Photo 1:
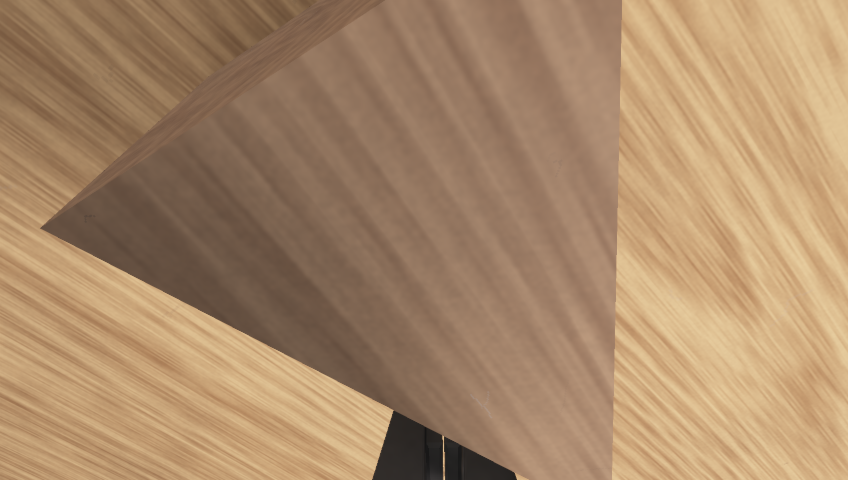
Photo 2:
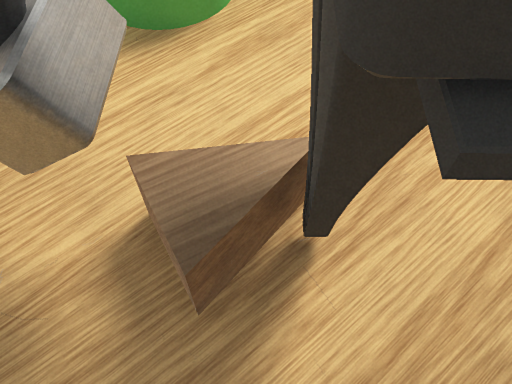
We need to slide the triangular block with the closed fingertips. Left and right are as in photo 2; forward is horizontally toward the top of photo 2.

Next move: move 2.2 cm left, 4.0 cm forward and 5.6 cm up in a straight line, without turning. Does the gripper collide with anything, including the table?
Yes
